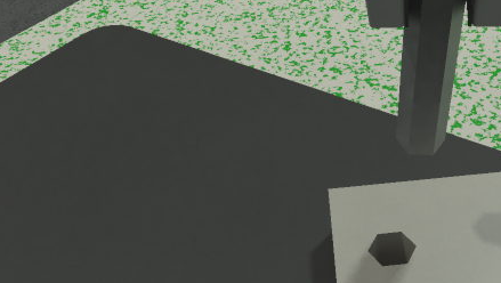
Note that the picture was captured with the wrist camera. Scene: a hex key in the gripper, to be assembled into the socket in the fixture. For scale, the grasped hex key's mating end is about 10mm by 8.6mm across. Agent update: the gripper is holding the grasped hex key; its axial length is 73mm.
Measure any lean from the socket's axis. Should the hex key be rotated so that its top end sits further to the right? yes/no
no

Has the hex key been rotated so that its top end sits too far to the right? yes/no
yes

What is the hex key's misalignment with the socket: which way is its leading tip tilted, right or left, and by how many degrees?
Left, 3 degrees

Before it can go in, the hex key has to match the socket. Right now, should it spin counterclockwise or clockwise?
counterclockwise

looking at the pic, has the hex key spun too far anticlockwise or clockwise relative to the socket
clockwise

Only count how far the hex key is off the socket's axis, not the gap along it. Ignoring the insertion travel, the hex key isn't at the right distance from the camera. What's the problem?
It's too far from the camera.

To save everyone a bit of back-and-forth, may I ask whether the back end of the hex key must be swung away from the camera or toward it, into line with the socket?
Away

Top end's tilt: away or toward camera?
toward

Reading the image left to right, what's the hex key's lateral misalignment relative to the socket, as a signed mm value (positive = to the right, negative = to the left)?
+5.9 mm
